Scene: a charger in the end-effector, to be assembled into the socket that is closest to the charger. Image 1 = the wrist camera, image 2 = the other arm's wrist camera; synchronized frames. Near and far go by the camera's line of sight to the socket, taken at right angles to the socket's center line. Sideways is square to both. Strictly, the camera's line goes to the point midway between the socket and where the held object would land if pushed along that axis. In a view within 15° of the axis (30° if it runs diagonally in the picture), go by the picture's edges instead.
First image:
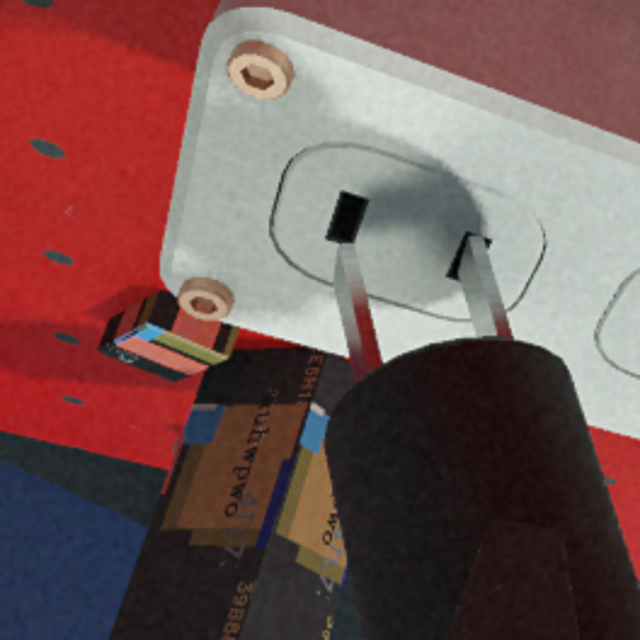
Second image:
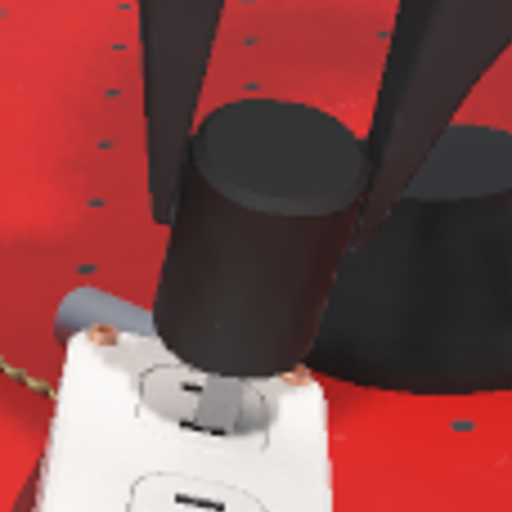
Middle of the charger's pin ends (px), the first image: x=407, y=256
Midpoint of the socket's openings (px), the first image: x=408, y=239
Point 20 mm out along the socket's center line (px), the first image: x=369, y=391
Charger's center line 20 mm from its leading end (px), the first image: x=452, y=425
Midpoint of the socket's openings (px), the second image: x=203, y=409
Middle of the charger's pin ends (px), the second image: x=211, y=395
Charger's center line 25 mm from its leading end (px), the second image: x=240, y=297
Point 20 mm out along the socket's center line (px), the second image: x=230, y=302
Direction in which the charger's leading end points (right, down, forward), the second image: [-0.12, 0.64, 0.76]
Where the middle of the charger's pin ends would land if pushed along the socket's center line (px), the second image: x=207, y=410
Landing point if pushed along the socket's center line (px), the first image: x=412, y=235
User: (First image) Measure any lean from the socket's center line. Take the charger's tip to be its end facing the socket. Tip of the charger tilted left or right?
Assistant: Left
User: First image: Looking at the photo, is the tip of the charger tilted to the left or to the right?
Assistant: To the left.
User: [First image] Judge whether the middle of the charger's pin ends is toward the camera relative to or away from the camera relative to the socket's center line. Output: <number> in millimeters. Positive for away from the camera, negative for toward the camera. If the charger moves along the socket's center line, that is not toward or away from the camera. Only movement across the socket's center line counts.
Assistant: -0.7
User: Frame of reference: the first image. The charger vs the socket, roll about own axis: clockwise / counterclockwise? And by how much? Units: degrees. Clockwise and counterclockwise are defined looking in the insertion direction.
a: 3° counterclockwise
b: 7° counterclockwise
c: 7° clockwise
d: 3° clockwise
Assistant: b
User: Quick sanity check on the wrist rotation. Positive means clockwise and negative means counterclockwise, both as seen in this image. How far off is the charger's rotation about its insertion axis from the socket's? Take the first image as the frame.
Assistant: -7°
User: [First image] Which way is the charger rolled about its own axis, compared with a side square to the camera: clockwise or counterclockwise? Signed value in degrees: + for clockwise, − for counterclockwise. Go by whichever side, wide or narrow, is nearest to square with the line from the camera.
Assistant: +16
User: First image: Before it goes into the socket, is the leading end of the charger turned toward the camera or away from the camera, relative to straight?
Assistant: toward
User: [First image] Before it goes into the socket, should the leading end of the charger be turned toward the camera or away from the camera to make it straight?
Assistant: away
